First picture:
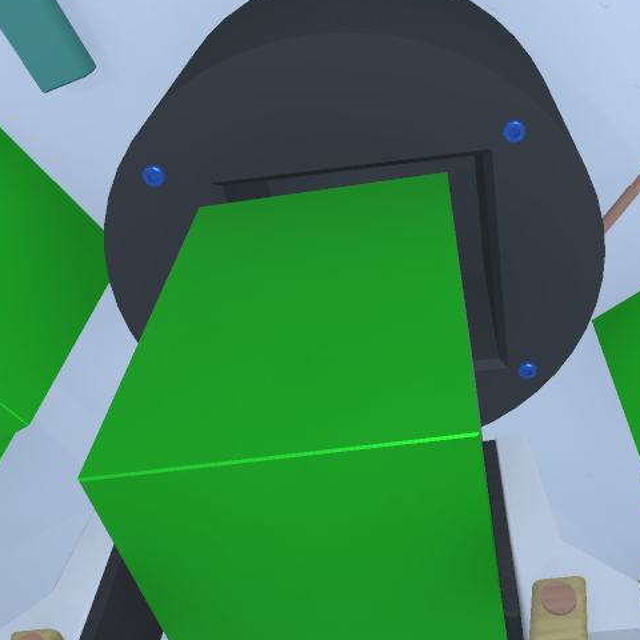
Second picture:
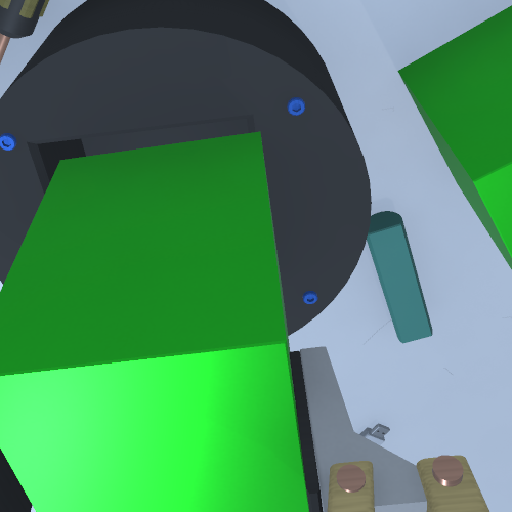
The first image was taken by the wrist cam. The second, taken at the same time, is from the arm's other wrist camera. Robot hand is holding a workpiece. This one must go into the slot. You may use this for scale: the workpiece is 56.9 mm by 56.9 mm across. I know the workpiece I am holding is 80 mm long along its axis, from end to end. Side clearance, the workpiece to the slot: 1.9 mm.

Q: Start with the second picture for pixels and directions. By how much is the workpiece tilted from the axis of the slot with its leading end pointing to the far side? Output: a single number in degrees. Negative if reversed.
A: 0
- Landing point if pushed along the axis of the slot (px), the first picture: x=346, y=283
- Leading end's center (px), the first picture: x=346, y=291
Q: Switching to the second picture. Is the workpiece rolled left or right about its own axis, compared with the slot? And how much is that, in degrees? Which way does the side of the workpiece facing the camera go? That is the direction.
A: 1 degree left
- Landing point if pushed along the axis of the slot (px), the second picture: x=179, y=222
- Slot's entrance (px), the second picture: x=160, y=222
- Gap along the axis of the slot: 3.2 mm
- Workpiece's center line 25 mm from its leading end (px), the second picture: x=173, y=281
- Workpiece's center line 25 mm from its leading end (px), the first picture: x=339, y=357
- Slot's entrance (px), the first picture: x=370, y=282
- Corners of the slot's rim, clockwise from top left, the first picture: x=220, y=189, x=483, y=158, x=500, y=362, x=278, y=385
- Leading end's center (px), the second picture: x=178, y=228
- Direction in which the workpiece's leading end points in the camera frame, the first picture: [-0.01, -0.54, 0.84]
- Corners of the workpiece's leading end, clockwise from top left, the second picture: x=60, y=159, x=260, y=130, x=281, y=287, x=111, y=308
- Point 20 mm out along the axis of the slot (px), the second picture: x=154, y=262
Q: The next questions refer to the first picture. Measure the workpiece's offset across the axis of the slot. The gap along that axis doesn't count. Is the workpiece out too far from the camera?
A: Yes
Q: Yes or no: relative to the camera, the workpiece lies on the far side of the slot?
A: Yes
